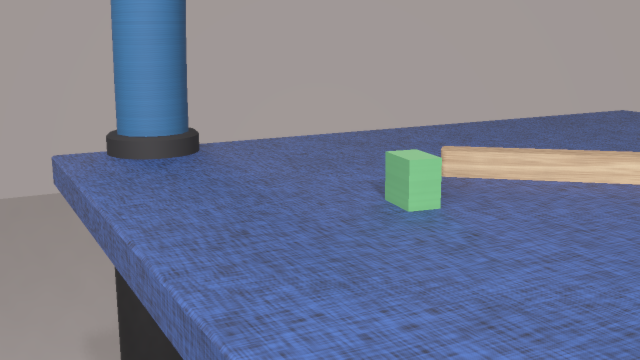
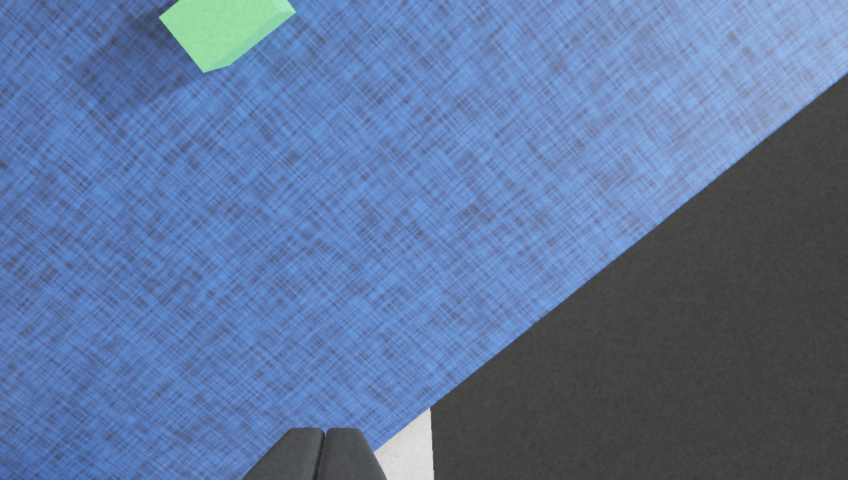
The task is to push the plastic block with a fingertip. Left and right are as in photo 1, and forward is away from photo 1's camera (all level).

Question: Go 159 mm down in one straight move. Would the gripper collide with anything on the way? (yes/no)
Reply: no
